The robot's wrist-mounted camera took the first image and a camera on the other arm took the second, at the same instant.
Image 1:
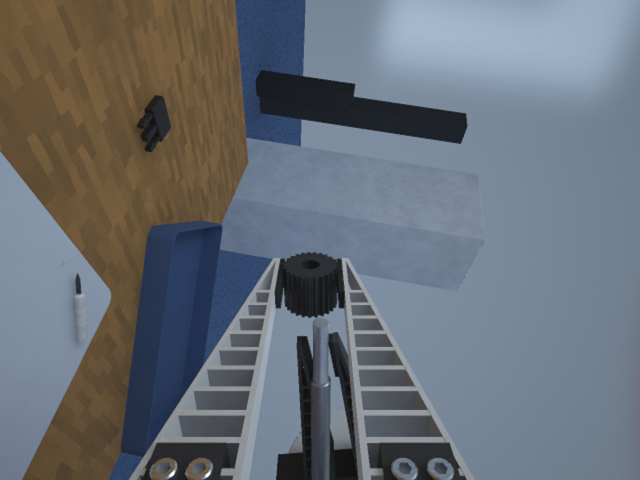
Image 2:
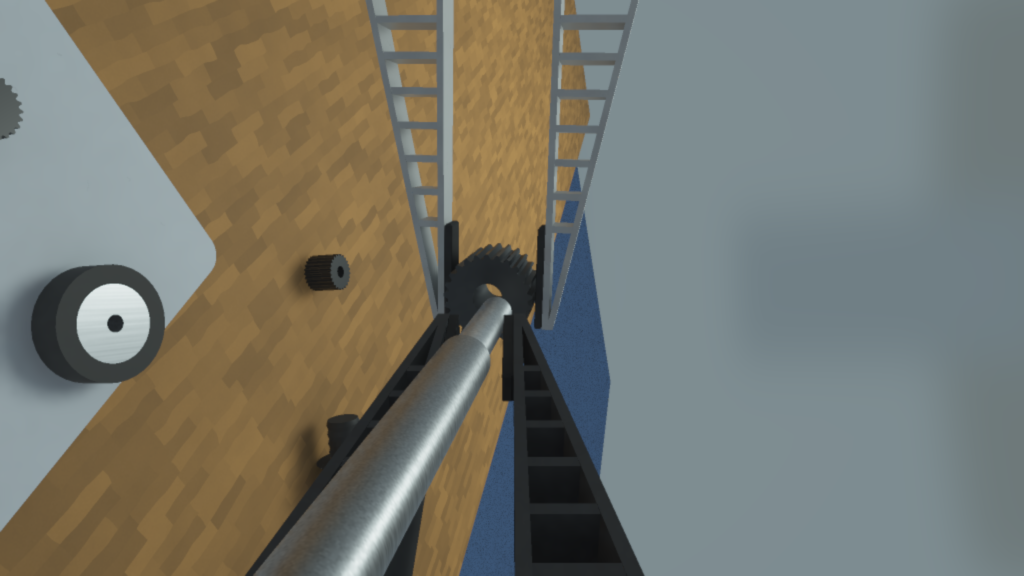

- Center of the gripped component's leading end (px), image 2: (487,298)
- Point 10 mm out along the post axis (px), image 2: (503,301)
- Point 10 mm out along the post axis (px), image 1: (320,304)
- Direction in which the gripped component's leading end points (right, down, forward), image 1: [0.00, 0.90, 0.44]
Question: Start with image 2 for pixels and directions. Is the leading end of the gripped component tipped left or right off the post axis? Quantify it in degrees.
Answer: 0°
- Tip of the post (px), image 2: (496,311)
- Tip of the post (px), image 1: (320,322)
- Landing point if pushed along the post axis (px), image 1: (311,322)
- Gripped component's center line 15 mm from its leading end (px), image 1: (310,273)
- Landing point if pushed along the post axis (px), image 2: (478,310)
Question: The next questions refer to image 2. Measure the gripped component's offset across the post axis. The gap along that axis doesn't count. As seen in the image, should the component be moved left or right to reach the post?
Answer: Right
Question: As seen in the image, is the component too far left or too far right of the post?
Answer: Too far left
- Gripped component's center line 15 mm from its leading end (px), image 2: (497,286)
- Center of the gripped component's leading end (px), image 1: (310,302)
